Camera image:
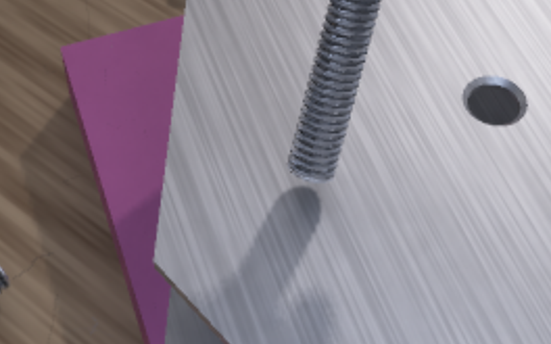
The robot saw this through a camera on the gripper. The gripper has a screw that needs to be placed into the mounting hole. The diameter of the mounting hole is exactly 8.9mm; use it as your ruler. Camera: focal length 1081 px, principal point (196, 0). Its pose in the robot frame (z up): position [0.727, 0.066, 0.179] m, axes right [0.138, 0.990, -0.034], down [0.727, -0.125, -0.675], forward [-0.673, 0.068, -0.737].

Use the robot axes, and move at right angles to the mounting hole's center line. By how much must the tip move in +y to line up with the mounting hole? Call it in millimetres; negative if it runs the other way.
35.1
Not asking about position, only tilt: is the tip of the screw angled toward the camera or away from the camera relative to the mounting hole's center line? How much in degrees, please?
Toward, 32°
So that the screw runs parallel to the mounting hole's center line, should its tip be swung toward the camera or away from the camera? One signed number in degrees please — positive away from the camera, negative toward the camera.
32
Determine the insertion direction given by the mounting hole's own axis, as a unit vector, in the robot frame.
[0.00, 0.00, -1.00]
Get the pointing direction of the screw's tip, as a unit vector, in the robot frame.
[0.44, -0.29, -0.85]
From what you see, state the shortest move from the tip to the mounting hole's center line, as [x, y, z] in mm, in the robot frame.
[-12.1, 35.1, 0.0]
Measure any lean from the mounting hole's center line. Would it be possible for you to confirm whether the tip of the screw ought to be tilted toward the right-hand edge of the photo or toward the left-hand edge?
It ought to be tilted toward the right-hand edge.
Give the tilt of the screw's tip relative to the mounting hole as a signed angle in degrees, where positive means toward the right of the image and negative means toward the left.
-5°
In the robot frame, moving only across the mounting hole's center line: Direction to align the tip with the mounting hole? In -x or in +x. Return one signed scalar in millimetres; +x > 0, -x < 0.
-12.1
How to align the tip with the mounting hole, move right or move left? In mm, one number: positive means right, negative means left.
27.2
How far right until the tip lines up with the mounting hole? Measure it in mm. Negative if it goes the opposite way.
27.2
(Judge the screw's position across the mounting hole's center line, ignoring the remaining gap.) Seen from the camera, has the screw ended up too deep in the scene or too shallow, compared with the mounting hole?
Too shallow
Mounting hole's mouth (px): (494, 100)
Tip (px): (309, 171)
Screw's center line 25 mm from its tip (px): (348, 26)
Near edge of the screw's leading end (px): (307, 182)
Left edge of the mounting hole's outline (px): (468, 95)
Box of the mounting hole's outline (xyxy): [468, 80, 521, 121]
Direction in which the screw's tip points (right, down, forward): [-0.20, 0.93, 0.30]
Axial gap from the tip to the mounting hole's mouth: 4.6 mm
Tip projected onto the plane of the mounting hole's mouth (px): (308, 187)
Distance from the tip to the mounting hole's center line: 37.1 mm
